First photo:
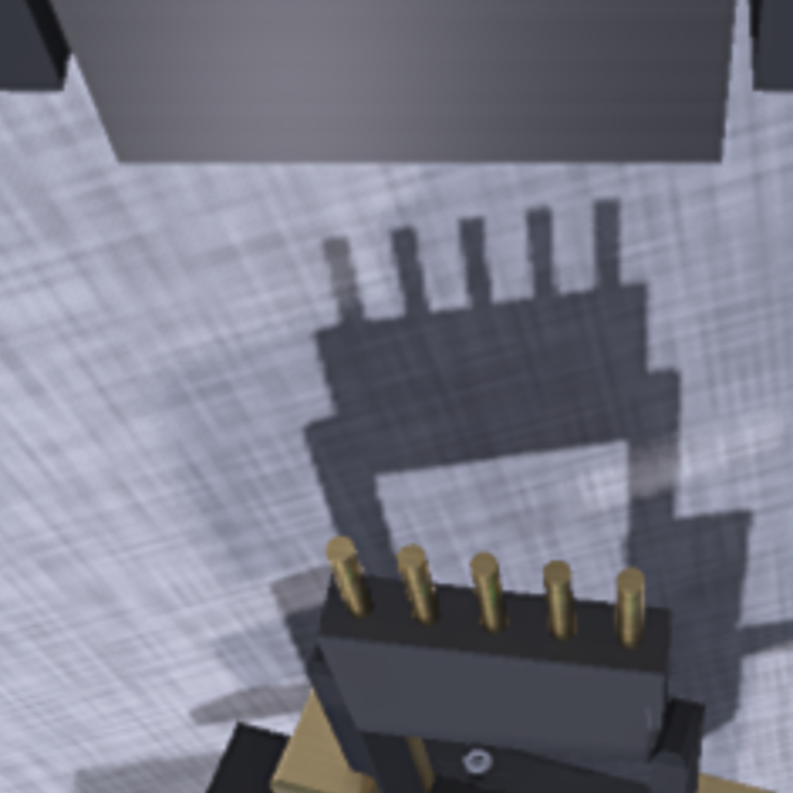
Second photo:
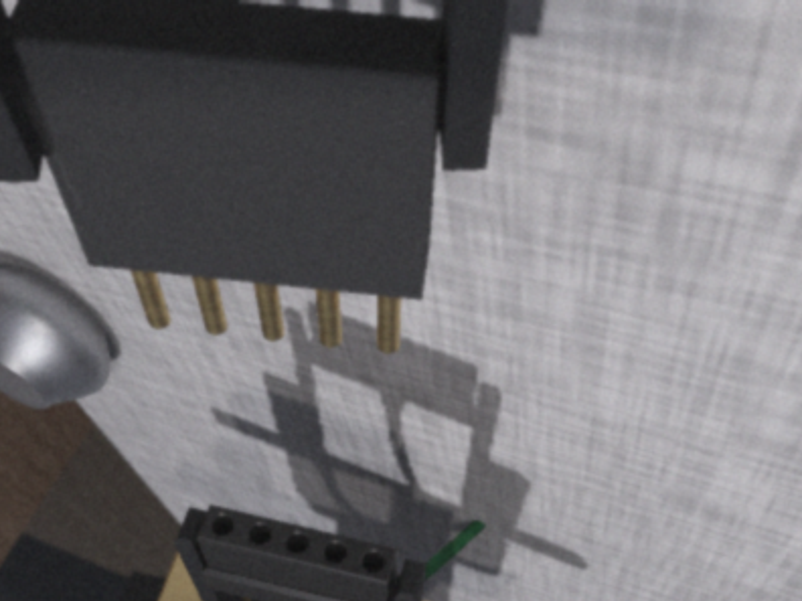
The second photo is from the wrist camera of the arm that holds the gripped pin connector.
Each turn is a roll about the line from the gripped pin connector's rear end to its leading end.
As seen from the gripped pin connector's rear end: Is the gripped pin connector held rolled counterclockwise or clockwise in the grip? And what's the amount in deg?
8.9 degrees clockwise
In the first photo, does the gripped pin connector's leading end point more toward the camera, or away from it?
toward
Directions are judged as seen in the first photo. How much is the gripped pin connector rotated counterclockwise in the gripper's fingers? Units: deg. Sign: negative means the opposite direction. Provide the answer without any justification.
8.9
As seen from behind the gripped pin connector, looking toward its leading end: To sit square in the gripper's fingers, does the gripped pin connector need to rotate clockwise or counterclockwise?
counterclockwise
